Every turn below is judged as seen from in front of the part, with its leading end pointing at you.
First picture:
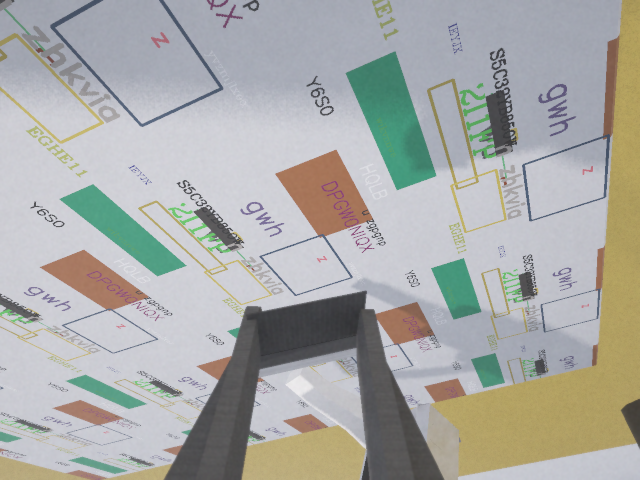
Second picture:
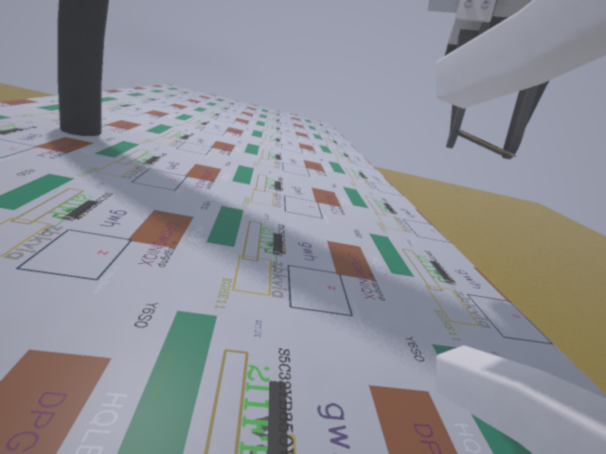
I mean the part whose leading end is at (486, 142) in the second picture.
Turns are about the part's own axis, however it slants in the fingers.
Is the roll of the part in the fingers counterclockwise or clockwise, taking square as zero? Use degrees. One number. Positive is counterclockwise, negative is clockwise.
-14.6

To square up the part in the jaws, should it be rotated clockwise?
No
